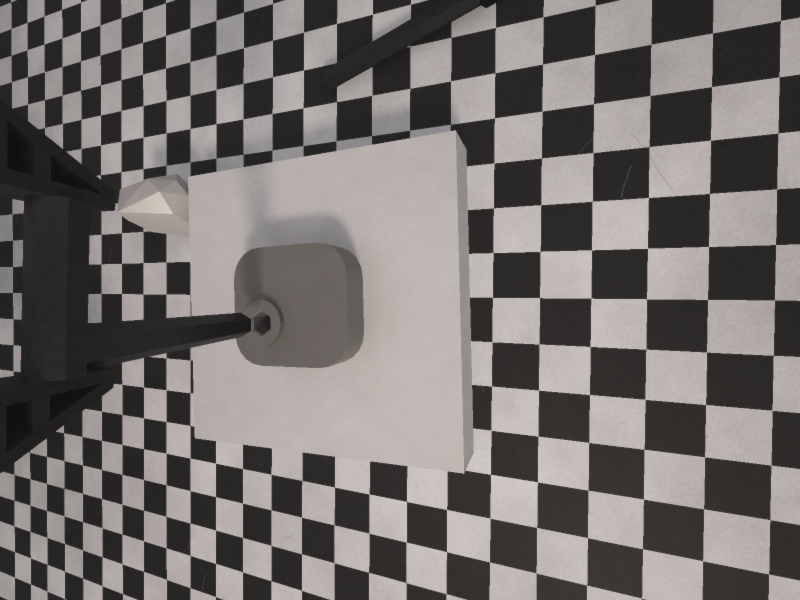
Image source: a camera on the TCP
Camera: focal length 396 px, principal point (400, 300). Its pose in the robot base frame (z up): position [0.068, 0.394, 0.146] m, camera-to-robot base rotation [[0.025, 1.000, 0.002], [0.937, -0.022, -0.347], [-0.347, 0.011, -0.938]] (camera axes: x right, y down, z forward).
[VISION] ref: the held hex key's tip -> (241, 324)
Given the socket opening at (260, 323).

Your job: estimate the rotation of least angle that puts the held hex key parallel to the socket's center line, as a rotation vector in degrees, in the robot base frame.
[19, 0, 0]
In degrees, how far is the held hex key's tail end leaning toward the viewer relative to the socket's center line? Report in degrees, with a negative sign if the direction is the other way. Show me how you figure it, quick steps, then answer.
Tip at (241, 324)
50 mm back along its center line: (144, 338)
If it were straight, that would be at (84, 339)
The difference has a component of 48.1 px toward the viewer
At about 3.02 px/mm, that's 48.1 / 3.02 = 15.9 mm
Its tail end leans asin(15.9 / 50) = 19° that way, so its tip points away from the viewer
Final answer: 19
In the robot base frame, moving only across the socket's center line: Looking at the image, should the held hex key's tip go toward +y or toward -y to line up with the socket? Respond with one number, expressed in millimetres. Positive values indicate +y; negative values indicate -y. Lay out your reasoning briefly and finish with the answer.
Move toward the bottom of the picture ≈ 0.0 mm, along [1.00, 0.08, 0.00]
Move away from the viewer ≈ 0.0 mm, along [0.08, -1.00, 0.00]
y: 0.0 × 0.08 + 0.0 × -1.0 = 0.0 mm
Final answer: 0.0
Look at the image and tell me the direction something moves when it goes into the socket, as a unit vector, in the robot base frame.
[0.00, 0.00, -1.00]
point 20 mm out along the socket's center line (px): (219, 327)
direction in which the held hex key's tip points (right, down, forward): [0.03, 0.00, 1.00]
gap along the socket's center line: 10.1 mm
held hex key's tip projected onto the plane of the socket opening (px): (260, 322)
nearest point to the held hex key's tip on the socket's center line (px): (241, 324)
